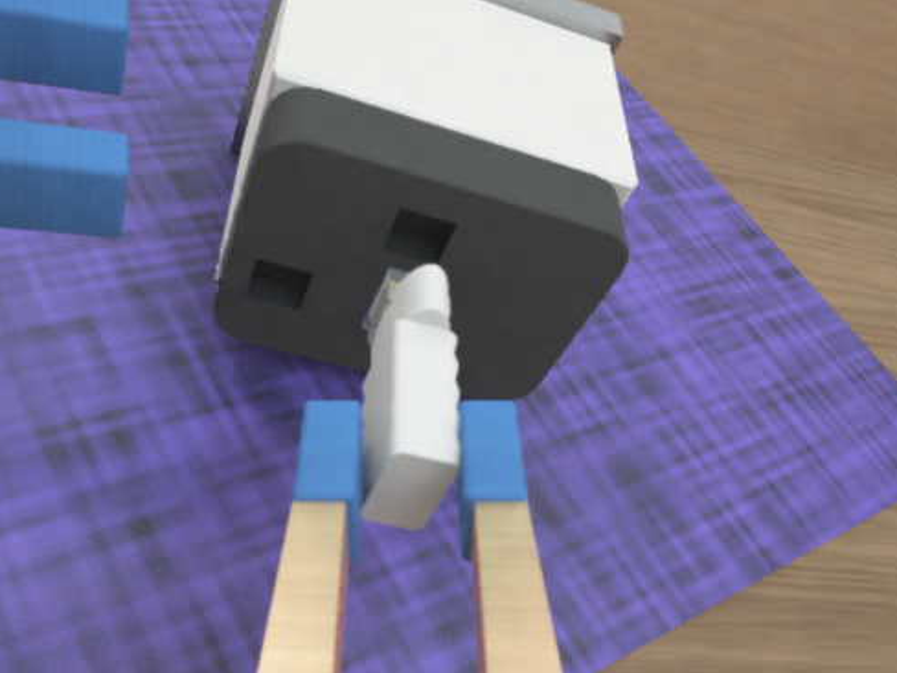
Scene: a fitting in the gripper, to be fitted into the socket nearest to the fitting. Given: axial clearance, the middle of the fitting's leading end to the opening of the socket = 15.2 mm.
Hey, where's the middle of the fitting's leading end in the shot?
[408, 296]
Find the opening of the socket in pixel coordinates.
[418, 237]
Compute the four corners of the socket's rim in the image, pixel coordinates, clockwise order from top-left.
[400, 207], [458, 224], [436, 265], [380, 250]
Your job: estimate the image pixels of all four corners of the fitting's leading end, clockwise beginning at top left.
[390, 267], [446, 283], [425, 323], [371, 309]
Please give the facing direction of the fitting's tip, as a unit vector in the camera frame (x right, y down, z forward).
[0.00, -0.72, 0.70]
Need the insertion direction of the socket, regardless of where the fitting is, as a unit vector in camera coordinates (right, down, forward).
[0.02, -0.77, 0.64]
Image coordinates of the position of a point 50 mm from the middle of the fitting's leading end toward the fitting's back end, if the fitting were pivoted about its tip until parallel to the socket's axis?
[403, 504]
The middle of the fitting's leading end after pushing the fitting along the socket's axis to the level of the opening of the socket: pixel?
[409, 245]
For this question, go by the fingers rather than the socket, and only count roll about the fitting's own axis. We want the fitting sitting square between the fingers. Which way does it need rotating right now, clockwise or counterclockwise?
It needs rotating counterclockwise, by 19.9°.
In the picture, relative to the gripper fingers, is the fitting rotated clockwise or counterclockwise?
It's rotated clockwise.
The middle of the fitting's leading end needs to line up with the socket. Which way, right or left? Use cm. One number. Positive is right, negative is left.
0.19
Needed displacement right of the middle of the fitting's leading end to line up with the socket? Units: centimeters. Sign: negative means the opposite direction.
0.19
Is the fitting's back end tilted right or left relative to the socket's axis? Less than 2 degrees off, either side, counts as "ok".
ok
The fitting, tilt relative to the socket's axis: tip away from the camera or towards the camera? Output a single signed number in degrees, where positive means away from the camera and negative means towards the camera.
4.5
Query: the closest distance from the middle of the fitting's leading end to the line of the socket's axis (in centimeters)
0.31 cm
